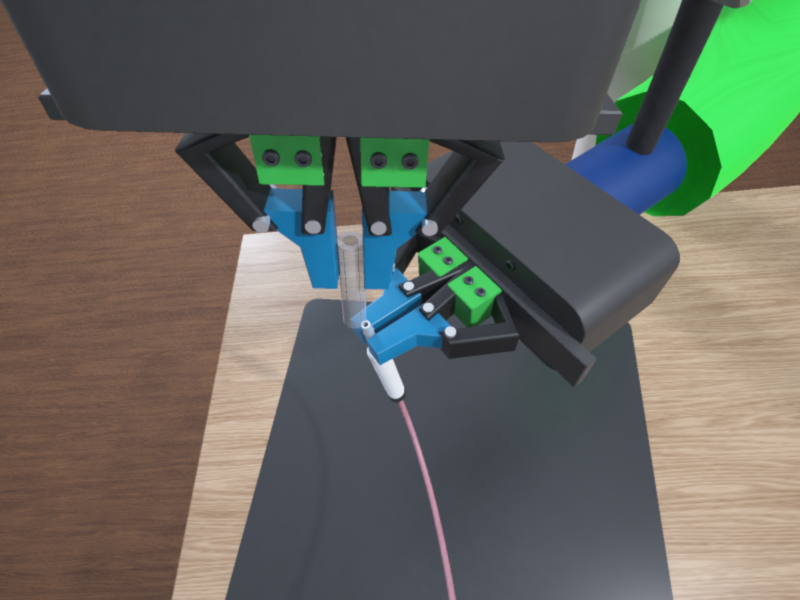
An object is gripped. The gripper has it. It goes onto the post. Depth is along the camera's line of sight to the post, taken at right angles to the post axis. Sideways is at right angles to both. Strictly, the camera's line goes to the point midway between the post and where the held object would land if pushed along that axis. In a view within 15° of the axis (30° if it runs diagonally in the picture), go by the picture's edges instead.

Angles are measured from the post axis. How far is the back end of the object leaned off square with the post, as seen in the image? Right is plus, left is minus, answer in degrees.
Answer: 14°

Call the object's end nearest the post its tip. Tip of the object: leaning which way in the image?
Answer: Left

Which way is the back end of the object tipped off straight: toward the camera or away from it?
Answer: The back end is tipped away from the camera.

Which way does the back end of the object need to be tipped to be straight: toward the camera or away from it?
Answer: The back end needs to be tipped toward the camera.

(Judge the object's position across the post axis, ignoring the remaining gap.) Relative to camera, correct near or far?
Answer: Far

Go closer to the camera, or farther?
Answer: Farther.

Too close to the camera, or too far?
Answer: Too close.

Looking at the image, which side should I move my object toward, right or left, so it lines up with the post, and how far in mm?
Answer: Right, 3.2 mm
